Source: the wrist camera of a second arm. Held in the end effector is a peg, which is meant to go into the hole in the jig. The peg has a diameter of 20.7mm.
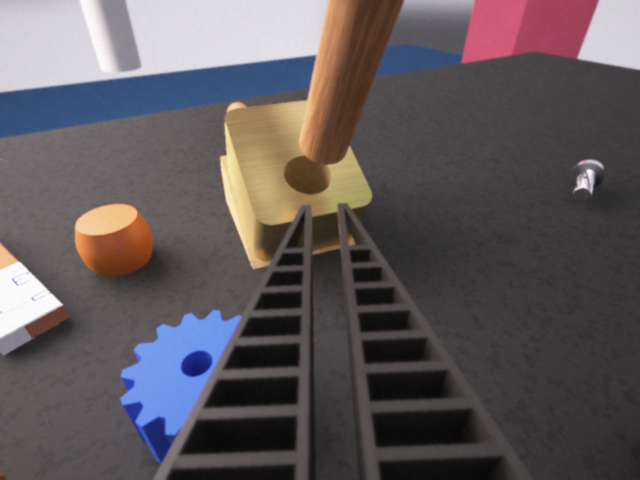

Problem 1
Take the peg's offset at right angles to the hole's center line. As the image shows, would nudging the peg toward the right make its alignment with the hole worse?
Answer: Yes

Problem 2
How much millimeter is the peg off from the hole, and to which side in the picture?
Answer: 3.7 mm to the right

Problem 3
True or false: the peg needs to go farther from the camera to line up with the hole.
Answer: True
